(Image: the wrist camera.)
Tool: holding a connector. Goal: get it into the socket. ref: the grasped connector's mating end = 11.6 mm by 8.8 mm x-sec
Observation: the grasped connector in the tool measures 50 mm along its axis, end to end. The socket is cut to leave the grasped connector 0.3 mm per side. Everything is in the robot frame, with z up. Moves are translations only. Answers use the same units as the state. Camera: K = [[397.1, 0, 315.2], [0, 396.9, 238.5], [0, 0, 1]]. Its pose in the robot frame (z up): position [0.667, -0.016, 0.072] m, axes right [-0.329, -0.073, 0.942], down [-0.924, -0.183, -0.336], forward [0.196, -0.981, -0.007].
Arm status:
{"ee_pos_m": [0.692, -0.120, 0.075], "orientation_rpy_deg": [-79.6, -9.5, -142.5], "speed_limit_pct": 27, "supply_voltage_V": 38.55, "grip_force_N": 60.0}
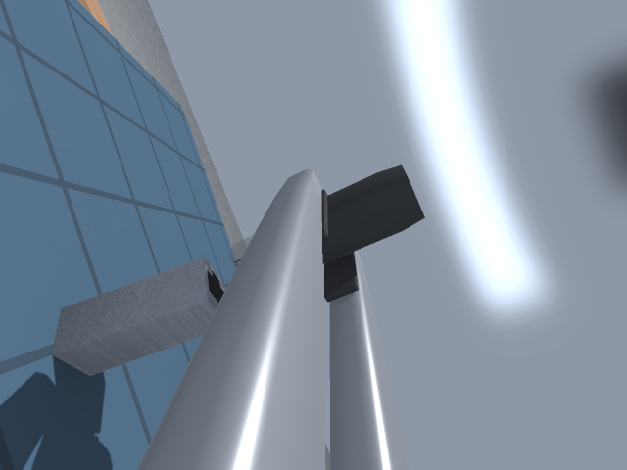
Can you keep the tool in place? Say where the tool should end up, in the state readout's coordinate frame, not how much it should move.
[0.692, -0.120, 0.075]
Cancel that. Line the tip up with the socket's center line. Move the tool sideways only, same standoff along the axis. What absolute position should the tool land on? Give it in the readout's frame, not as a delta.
[0.688, -0.120, 0.075]
